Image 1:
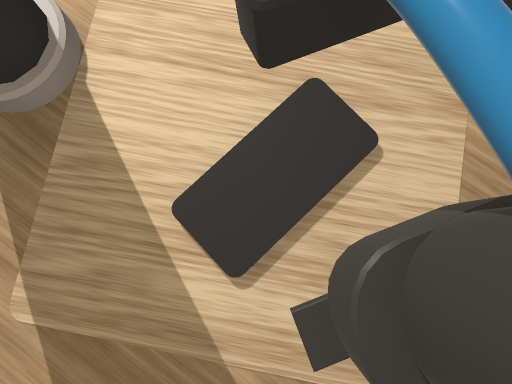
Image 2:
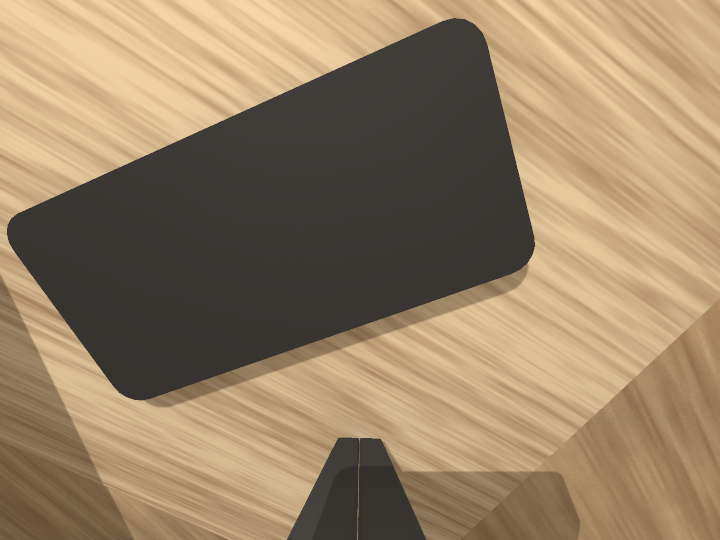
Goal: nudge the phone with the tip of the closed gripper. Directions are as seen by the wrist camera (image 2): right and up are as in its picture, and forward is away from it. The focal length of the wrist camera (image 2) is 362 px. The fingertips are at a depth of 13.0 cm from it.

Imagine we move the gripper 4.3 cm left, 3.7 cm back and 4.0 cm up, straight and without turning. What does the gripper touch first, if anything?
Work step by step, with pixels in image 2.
Path of the gripper's tip: [359, 445] to [192, 359]
Height above the table: 0.4 cm to 2.7 cm
Nothing is in the way.
Answer: Nothing
